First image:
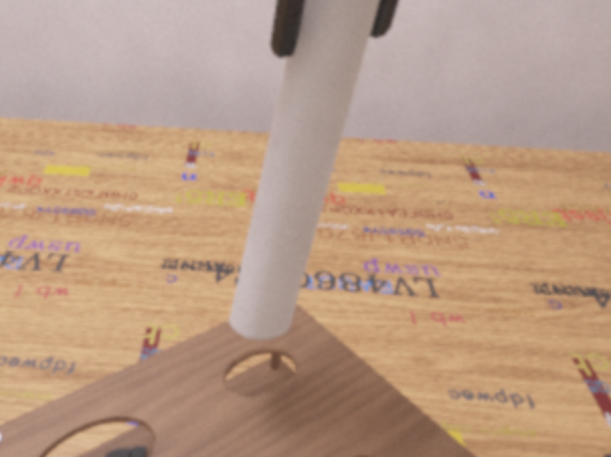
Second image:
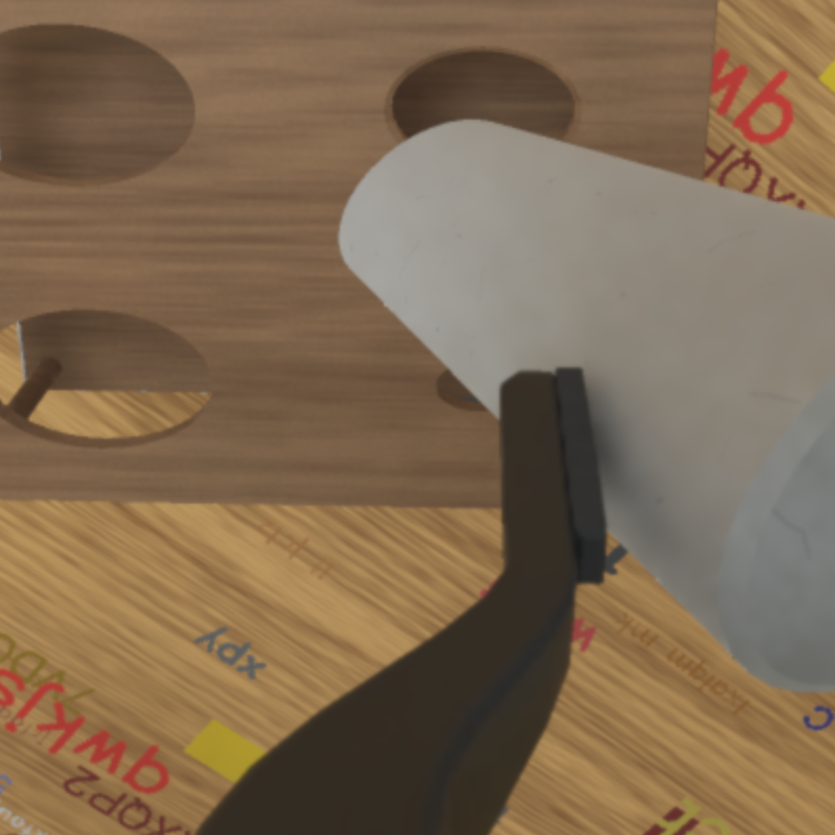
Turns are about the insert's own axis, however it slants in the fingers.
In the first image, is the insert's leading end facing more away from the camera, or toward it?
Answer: away

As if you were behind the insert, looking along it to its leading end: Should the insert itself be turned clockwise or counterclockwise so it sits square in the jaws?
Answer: clockwise

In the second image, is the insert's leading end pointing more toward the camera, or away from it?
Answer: away

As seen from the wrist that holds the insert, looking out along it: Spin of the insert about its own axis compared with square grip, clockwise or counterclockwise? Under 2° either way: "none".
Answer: counterclockwise

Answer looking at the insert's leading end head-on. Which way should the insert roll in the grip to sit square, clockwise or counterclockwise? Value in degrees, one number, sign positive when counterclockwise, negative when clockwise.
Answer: 33
